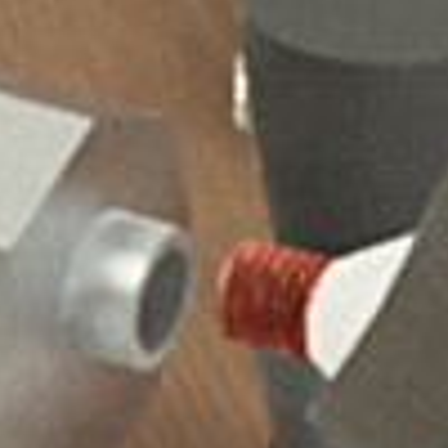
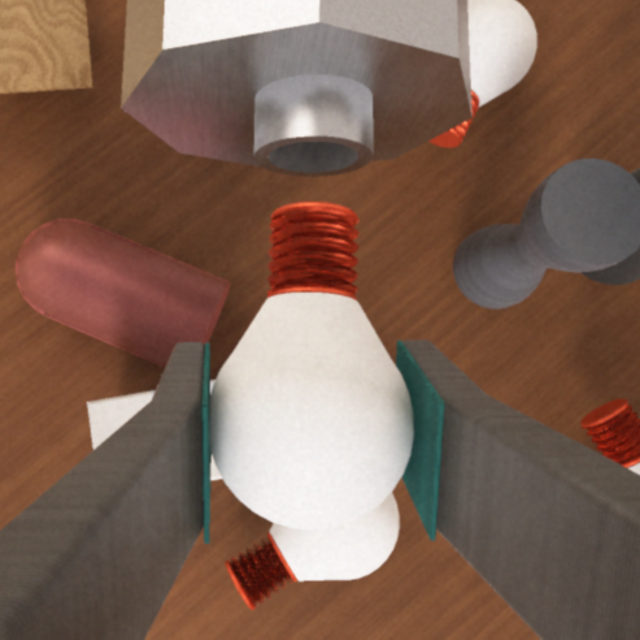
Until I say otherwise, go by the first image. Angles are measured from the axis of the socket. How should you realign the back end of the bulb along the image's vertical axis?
Tilt it down

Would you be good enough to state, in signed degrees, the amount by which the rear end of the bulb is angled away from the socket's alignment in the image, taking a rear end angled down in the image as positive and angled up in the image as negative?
-2°

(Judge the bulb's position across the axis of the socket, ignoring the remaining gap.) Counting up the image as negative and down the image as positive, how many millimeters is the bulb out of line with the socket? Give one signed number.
-4.2 mm

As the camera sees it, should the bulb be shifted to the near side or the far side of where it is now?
the far side

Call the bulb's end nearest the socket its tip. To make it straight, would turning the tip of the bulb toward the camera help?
Yes

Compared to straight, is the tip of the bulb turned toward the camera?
No

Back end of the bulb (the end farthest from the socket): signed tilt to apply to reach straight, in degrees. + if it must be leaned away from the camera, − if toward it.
3°
